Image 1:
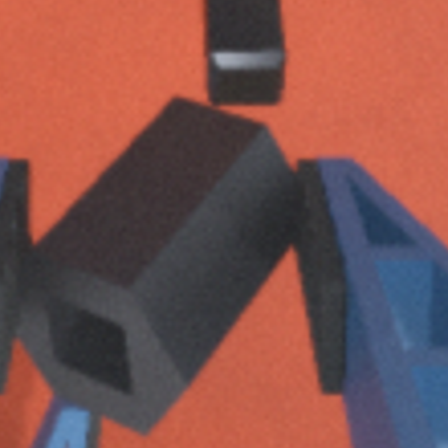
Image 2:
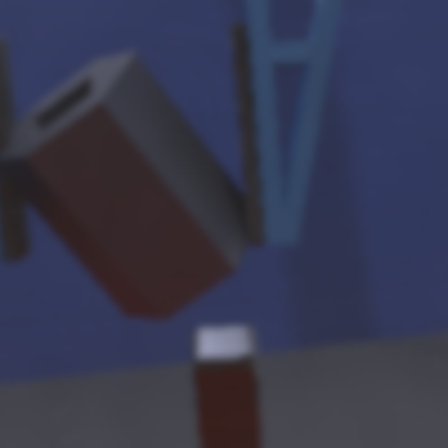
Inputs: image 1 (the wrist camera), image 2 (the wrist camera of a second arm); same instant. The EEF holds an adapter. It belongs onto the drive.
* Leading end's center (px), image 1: (226, 178)
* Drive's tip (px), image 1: (247, 86)
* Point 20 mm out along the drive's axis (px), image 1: (258, 221)
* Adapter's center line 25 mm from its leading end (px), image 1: (106, 322)
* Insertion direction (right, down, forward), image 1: [-0.02, -0.64, 0.77]
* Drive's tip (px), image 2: (223, 341)
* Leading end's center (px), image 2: (195, 269)
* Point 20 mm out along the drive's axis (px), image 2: (215, 221)
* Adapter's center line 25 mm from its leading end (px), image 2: (78, 126)
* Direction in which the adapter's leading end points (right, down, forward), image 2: [0.54, 0.67, 0.51]
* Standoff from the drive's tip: 13.1 mm
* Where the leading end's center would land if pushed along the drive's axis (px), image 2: (201, 347)
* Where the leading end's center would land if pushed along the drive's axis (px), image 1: (220, 92)
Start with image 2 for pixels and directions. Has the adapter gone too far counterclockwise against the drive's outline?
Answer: Yes
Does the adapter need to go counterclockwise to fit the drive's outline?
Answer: No
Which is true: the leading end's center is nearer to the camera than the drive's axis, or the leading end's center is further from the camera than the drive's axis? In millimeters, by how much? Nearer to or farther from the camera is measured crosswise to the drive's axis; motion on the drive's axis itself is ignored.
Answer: Nearer, 0.9 mm
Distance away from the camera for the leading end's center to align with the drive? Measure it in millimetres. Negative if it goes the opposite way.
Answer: 0.9
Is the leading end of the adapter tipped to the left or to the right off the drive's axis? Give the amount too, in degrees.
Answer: Right, 33°
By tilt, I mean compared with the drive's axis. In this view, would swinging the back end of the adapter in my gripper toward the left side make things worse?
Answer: Yes
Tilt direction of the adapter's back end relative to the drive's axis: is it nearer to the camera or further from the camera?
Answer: Further
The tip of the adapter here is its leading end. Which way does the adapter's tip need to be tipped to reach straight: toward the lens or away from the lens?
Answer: Away from the lens, by 9°.
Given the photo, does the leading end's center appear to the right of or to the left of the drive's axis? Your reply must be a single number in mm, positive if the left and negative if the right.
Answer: 3.2
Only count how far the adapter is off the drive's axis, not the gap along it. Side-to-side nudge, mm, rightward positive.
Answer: 3.2 mm
